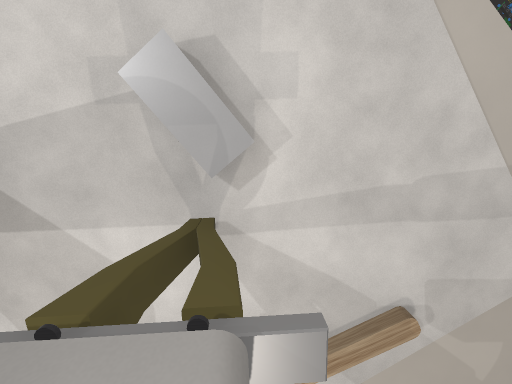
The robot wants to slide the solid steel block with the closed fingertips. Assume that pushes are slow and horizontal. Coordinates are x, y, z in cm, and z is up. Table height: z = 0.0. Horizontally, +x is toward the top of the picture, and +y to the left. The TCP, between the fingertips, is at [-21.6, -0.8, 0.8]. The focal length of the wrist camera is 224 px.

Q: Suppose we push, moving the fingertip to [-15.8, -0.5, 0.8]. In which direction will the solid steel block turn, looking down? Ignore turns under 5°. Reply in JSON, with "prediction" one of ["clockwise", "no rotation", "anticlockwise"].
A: {"prediction": "anticlockwise"}
